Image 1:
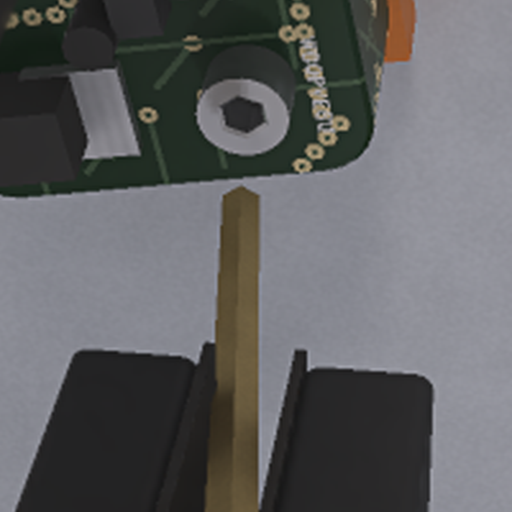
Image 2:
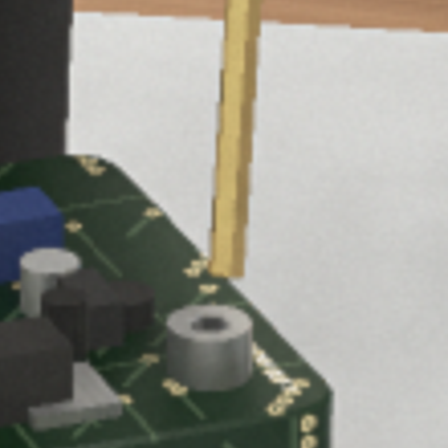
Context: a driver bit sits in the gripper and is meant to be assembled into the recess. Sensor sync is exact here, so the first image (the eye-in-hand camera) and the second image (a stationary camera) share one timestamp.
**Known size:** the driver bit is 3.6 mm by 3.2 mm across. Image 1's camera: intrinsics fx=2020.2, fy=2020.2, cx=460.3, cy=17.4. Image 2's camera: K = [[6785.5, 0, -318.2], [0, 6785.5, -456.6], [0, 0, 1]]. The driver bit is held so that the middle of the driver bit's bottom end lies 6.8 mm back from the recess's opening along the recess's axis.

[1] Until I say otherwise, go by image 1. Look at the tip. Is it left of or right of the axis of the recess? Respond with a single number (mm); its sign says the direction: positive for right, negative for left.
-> 1.6
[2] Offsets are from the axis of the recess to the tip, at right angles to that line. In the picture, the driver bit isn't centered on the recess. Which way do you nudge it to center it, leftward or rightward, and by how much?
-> Leftward, 1.6 mm
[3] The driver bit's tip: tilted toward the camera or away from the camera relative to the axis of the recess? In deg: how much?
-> Away, 18.4°
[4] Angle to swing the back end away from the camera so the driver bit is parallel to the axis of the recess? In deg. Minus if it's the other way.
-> 18.4
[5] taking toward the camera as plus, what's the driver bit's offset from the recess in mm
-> -4.1 mm
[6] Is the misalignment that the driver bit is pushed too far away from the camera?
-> Yes
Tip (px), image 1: [240, 204]
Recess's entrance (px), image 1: [242, 117]
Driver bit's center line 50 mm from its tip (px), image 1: [232, 487]
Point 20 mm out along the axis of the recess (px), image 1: [207, 262]
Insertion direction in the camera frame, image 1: [0.05, -0.53, 0.84]
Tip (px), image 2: [225, 276]
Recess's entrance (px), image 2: [209, 322]
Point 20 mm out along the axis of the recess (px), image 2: [209, 133]
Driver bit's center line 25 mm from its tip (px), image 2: [242, 16]
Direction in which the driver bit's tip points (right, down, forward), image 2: [-0.06, 1.00, 0.01]
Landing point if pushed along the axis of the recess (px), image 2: [225, 340]
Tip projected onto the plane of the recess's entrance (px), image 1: [251, 157]
